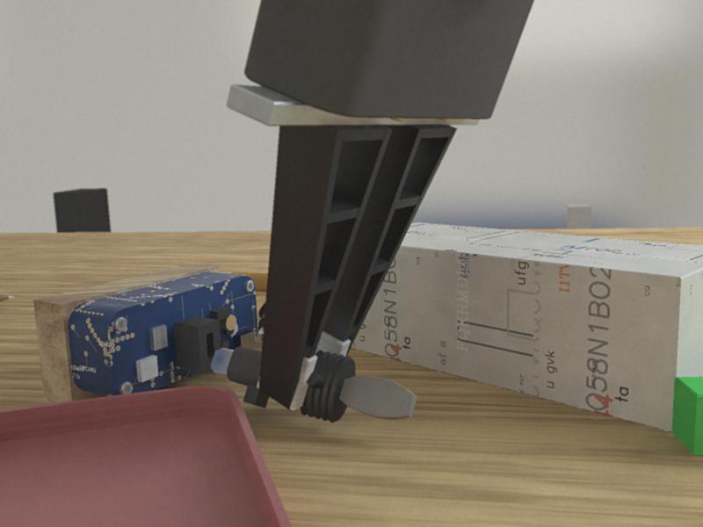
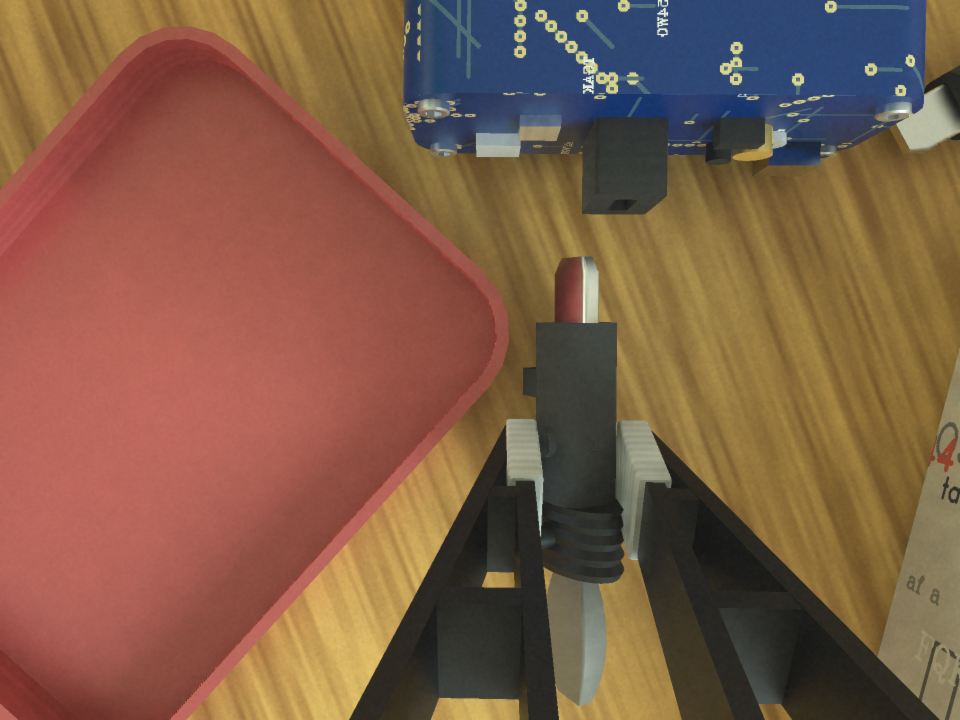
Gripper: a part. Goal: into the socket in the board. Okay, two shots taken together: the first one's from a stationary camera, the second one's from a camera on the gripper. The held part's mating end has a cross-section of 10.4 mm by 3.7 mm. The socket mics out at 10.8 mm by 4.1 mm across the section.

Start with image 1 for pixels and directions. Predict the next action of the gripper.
Tilt the part's tail end 2.2° up in the image, pivoting on its tip. Twist it 30.5° counterclockwise, as seen from its tail end. Shift the part 5.2 mm up in the image and 6.6 mm away from the camera. Then guide it straight in.
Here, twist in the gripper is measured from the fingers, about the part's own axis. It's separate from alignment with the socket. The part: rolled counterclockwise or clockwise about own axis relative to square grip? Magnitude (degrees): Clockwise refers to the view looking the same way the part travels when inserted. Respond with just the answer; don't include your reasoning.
30.5° clockwise
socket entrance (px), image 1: (210, 345)
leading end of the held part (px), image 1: (214, 359)
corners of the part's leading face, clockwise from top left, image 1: (215, 349), (219, 351), (214, 369), (210, 367)
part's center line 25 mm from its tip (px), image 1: (265, 371)
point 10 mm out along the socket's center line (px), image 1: (228, 348)
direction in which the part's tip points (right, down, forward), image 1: [-0.86, -0.11, 0.50]
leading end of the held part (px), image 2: (576, 257)
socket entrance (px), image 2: (621, 205)
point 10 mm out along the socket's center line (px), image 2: (620, 258)
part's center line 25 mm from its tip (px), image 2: (575, 387)
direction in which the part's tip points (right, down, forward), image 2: [0.00, -1.00, -0.07]
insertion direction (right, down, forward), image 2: [0.01, -1.00, -0.02]
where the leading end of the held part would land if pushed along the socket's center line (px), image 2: (577, 207)
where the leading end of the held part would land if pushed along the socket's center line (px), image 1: (197, 356)
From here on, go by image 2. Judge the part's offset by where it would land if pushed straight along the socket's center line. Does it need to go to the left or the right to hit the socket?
right
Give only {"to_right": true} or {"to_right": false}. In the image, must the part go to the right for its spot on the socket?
{"to_right": true}
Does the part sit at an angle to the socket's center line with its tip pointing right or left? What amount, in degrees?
0.4° left
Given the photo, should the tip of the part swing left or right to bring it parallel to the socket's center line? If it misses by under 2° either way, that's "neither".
neither
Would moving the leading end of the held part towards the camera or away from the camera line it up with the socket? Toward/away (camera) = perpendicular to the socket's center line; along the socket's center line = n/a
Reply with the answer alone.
towards
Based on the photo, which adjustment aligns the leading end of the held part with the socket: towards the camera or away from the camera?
towards
